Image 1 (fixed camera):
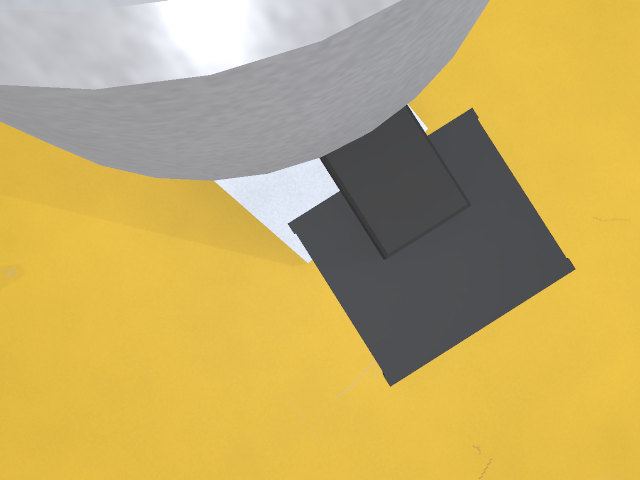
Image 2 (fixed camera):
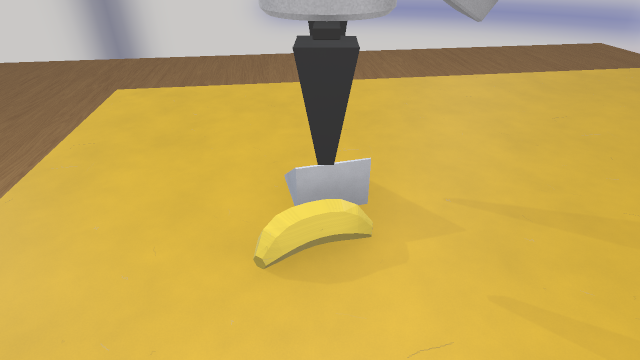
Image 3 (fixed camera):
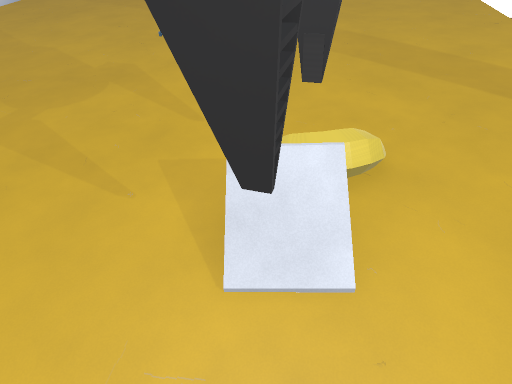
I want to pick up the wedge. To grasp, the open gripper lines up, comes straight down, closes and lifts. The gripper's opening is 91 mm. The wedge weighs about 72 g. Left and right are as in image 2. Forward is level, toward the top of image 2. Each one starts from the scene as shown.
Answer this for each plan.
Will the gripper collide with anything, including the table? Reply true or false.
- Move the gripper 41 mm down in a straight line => true
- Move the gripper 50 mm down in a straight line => true
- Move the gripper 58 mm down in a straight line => true
